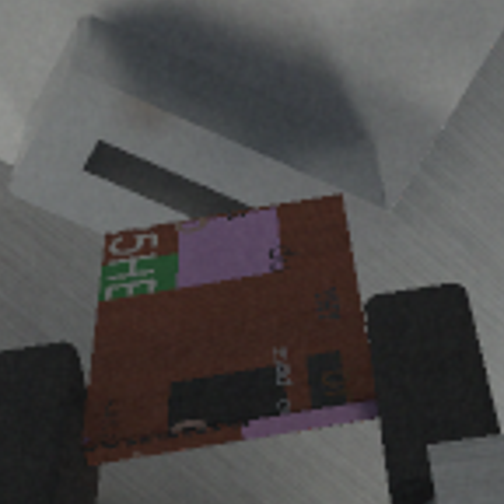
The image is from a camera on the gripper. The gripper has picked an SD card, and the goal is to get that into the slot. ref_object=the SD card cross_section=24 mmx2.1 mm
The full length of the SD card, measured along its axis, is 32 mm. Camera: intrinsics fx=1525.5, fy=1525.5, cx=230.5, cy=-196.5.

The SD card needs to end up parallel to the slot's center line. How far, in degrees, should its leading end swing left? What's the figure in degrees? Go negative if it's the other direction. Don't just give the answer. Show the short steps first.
Leading end at (225, 221)
30 mm back along its center line: (231, 416)
If it were straight, that would be at (224, 430)
The difference has a component of 6.4 px right
At about 12.32 px/mm, that's 6.4 / 12.32 = 0.5 mm
Its rear end leans asin(0.5 / 30) = 1° that way, so its leading end points left
=> -1
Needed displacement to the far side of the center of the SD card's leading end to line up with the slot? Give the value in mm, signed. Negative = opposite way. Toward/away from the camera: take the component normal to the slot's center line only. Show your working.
Leading end at (225, 221), slot at (199, 202)
Gap along the axis ≈ 11.4 mm
Pushed straight in, it lands at (225, 161)
Its miss has a component of 41.5 px to the near side
Scale that way ≈ 8.14 px/mm
Offset = 41.5 / 8.14 = 5.1 mm
=> +5.1
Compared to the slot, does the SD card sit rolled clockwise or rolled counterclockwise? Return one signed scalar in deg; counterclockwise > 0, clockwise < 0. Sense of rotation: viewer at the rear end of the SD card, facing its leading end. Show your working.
Across its leading end, its midline runs from (107, 241) to (343, 201)
Matched to the slot, that would run from (117, 173) to (331, 268)
So it's rolled about 37° counterclockwise
=> +37
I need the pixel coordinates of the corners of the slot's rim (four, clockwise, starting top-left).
(98, 139), (315, 234), (297, 264), (81, 169)
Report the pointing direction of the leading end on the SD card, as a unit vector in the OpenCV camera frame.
[-0.02, -0.26, 0.96]
